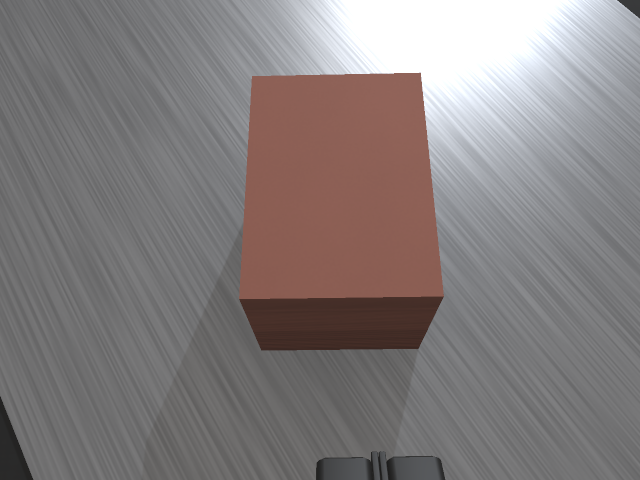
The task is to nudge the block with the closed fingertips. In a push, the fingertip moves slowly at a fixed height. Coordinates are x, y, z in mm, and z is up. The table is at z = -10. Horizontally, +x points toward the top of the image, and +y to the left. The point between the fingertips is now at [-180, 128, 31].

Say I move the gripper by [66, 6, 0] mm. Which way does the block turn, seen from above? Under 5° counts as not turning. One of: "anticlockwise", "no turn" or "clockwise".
no turn
